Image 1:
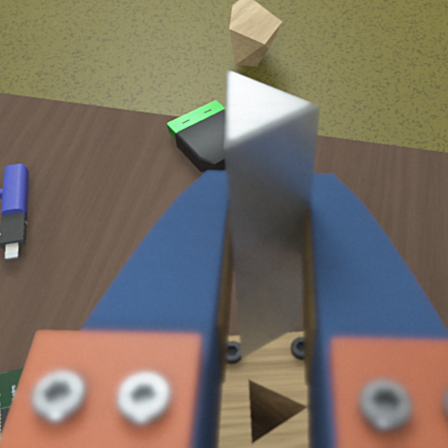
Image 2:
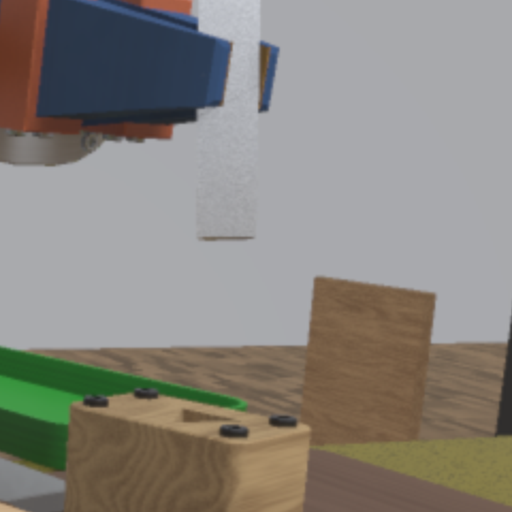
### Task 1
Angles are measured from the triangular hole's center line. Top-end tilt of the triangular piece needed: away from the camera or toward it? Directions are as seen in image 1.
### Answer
The top end needs tilting 5.0° away from the camera.
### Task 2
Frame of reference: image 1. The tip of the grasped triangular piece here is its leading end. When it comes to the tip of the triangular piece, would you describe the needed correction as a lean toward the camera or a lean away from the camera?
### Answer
Toward
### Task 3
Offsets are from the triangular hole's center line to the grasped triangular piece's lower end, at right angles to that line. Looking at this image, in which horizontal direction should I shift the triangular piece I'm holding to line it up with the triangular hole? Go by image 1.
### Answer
To the right.
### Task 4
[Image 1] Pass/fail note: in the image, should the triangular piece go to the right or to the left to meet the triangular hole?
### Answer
To the right
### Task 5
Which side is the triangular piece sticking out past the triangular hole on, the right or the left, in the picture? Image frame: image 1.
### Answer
left
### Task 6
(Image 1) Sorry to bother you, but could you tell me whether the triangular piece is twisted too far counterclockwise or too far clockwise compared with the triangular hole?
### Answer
Clockwise
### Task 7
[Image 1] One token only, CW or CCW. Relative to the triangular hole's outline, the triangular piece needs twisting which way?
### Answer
CCW
